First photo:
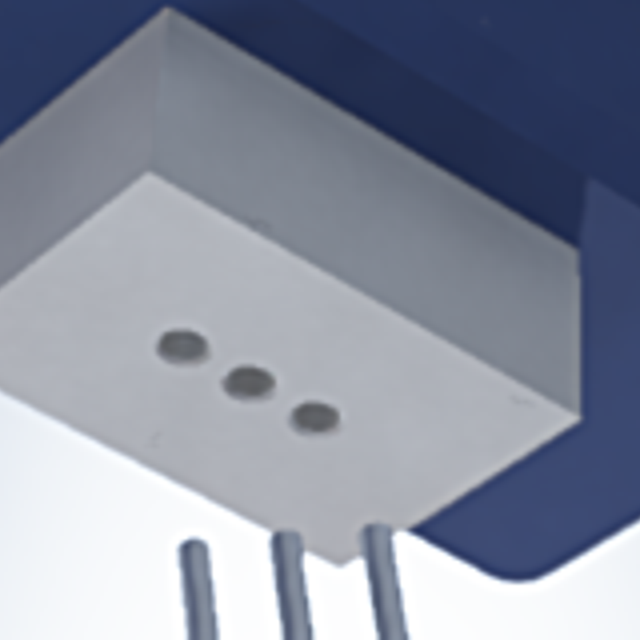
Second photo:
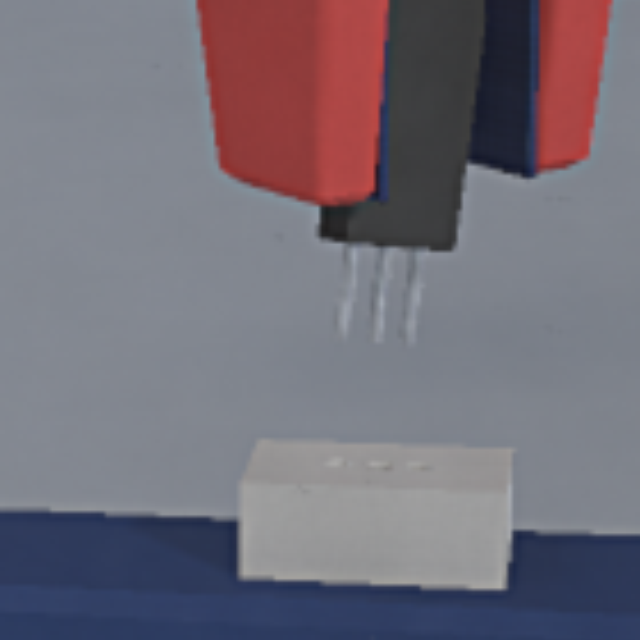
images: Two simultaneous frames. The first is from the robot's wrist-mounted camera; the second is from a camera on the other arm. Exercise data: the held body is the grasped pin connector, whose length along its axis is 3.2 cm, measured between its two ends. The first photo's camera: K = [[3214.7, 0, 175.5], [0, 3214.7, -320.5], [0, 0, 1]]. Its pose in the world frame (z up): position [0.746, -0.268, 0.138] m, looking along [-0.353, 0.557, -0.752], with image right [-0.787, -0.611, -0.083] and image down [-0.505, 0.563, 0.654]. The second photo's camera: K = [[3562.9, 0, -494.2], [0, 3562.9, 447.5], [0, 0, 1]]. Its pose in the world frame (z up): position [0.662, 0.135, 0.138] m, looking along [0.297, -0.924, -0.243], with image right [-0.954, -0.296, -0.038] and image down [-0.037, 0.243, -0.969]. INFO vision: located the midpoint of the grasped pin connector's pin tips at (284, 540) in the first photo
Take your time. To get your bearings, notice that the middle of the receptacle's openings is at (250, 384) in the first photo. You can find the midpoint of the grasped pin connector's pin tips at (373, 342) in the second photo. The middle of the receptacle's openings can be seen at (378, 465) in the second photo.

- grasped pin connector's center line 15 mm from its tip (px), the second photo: (395, 175)
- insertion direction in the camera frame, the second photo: [0.04, 0.97, 0.24]
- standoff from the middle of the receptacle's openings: 10.1 mm
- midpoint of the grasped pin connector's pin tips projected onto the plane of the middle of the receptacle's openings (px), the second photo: (370, 452)
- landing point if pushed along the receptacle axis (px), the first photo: (298, 326)

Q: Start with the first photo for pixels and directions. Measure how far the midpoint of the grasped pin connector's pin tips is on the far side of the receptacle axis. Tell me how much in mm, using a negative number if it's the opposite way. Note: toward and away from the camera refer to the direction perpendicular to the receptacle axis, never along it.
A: -4.1

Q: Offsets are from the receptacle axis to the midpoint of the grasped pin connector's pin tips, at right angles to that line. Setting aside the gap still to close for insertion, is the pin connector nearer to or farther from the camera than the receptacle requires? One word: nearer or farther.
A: nearer

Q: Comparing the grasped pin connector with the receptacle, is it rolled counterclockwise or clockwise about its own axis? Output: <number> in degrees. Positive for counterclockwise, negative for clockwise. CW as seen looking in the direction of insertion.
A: 38

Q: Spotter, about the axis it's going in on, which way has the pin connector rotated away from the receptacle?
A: Counterclockwise

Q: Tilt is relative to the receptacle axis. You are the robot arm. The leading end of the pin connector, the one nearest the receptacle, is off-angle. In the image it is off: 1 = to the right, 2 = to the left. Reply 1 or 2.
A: 2

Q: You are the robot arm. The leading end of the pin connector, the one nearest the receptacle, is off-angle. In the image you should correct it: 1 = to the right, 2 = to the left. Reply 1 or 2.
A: 1

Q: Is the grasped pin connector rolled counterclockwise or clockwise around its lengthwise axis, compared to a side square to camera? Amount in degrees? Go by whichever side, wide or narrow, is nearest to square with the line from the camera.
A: clockwise, 6°

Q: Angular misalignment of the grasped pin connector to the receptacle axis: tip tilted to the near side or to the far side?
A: far side
